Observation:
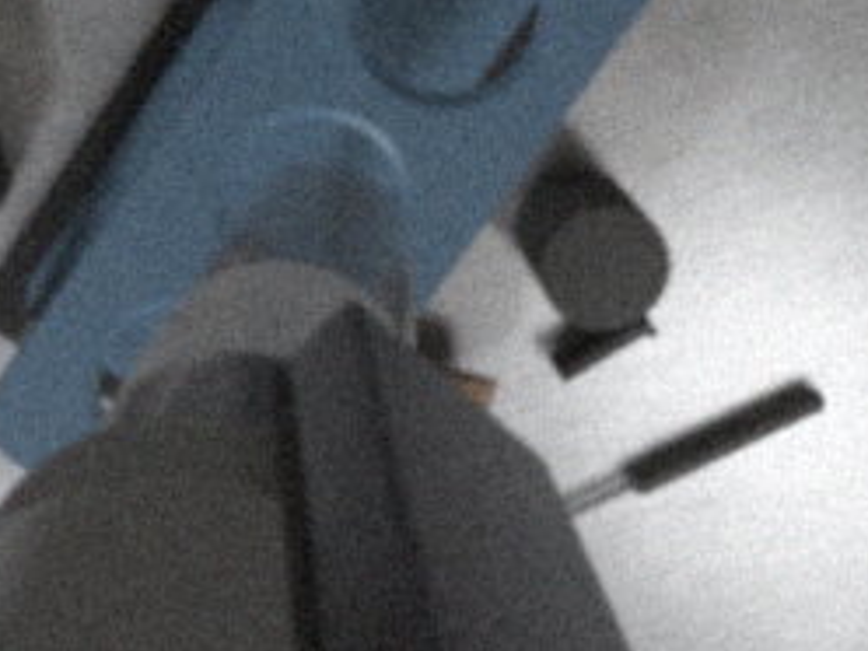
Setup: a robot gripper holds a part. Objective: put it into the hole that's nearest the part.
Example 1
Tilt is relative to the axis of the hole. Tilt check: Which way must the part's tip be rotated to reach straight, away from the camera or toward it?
The tip must be rotated 8° toward the camera.
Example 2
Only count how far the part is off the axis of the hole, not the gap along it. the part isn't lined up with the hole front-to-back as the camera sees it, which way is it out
forward, toward the camera
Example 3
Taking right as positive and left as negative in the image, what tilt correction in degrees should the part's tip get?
-6°
